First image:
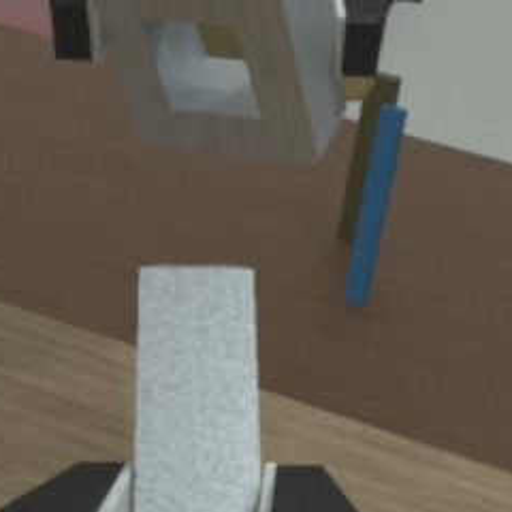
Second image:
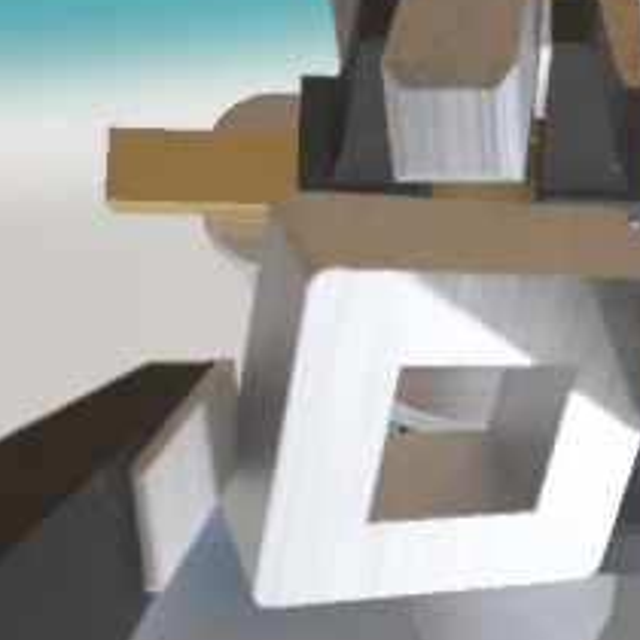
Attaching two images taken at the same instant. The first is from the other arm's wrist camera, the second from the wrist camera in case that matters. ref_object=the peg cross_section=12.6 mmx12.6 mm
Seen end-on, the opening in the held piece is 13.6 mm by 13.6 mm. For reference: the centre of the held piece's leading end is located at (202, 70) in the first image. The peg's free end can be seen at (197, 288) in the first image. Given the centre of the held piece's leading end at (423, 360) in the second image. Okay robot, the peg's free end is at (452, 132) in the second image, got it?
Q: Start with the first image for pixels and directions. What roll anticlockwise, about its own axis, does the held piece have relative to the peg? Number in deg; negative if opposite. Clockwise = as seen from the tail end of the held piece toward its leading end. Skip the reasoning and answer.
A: -16.8

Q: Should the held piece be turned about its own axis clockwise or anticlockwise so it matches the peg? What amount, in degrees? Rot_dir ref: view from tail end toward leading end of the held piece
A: 16.8° anticlockwise

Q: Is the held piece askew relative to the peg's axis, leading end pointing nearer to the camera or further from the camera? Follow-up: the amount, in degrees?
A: 0.1° nearer

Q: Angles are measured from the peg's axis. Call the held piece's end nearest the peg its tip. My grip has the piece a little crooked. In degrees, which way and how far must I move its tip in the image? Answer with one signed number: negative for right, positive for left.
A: -24.6°

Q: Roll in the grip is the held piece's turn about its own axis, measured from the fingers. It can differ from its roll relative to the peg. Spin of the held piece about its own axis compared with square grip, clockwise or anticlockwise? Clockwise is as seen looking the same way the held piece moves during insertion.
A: Clockwise

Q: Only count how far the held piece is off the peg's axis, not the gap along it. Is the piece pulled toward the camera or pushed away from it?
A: pulled

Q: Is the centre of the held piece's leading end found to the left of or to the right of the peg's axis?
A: Right

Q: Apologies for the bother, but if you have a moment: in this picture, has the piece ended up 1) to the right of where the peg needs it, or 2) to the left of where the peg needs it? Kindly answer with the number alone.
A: 1
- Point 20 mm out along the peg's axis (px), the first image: (197, 158)
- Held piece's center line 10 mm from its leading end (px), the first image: (232, 21)
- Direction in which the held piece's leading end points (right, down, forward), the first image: [-0.36, 0.83, -0.42]
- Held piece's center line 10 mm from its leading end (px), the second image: (467, 435)
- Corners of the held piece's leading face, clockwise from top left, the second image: (269, 187), (628, 207), (544, 494), (218, 513)
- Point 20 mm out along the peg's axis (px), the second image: (429, 246)
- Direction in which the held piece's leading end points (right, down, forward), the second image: [-0.43, -0.56, 0.71]
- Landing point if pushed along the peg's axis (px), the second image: (462, 152)
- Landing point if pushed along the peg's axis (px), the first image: (204, 277)

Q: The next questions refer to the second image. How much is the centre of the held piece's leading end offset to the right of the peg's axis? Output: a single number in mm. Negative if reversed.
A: 1

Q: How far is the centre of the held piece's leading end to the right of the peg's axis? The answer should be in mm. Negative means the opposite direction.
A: 1
